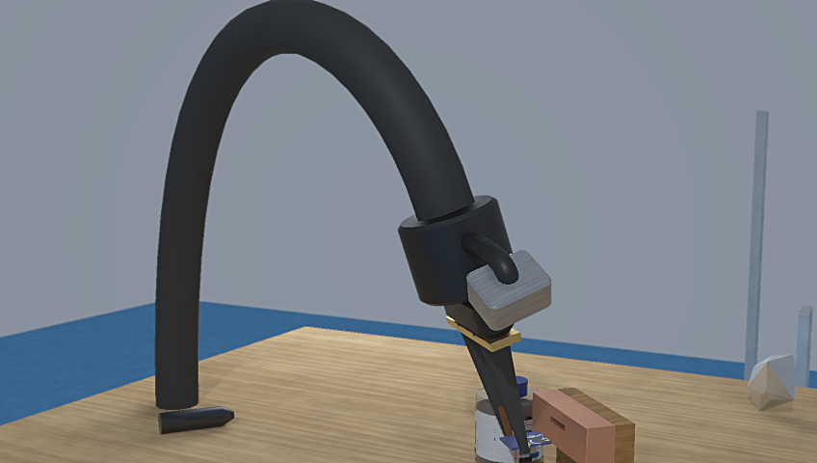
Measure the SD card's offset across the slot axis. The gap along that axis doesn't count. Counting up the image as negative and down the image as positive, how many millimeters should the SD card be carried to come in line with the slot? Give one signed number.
-9.2 mm
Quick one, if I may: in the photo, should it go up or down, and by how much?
Up, 9.2 mm
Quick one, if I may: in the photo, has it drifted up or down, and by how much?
Down, 9.2 mm
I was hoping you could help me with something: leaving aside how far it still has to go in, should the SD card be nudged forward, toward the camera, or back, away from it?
forward
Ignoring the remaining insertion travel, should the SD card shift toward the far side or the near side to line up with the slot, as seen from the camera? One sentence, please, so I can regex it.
It should shift toward the near side.
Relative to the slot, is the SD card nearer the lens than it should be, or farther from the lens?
Farther
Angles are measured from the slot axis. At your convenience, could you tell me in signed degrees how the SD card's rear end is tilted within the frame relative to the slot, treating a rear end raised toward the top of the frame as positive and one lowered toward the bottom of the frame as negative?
-4°
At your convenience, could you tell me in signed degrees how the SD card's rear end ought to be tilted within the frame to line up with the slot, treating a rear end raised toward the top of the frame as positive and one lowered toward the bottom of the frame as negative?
+4°
